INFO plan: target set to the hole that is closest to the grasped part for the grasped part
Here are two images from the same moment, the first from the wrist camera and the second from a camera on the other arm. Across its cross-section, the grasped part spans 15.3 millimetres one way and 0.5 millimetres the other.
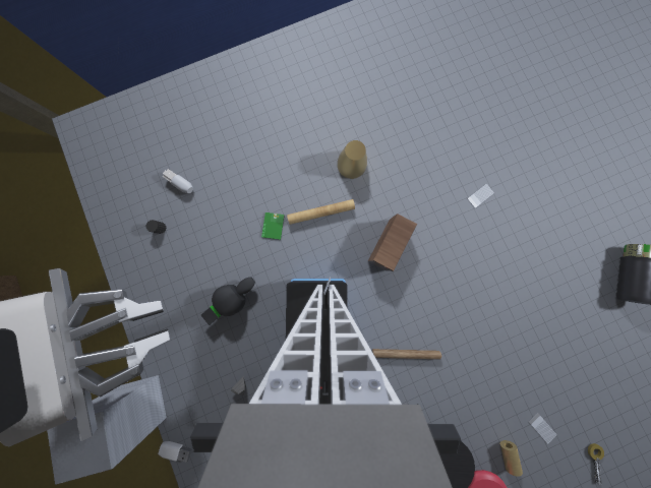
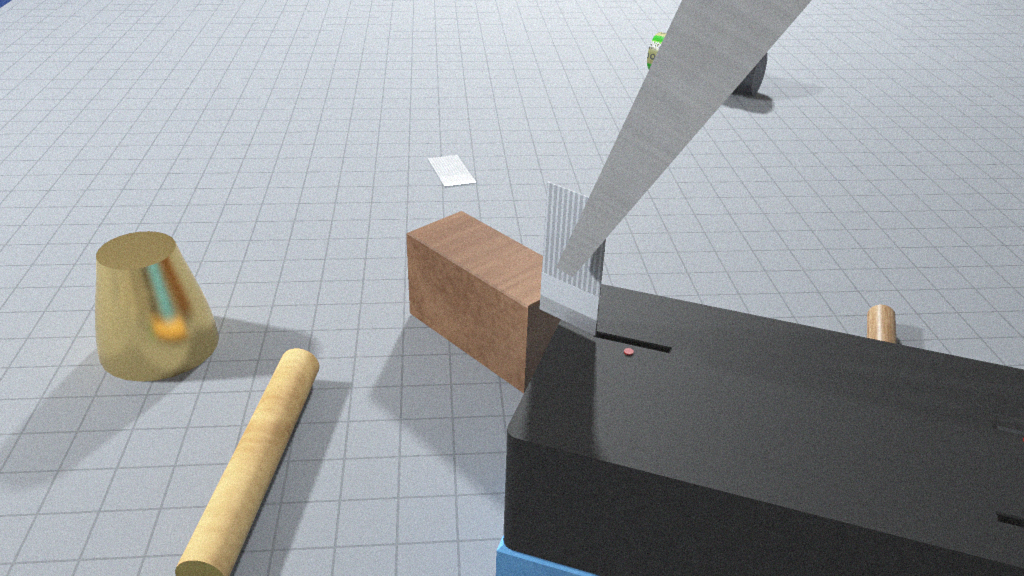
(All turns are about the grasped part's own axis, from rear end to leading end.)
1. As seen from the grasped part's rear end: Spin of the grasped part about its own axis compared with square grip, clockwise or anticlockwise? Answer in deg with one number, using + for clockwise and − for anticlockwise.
20
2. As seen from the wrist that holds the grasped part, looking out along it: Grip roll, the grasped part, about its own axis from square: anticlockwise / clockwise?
Clockwise
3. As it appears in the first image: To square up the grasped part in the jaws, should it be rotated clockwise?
No
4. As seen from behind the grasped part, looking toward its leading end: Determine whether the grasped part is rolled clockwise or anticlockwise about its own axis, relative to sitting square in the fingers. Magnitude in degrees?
Clockwise, 20°
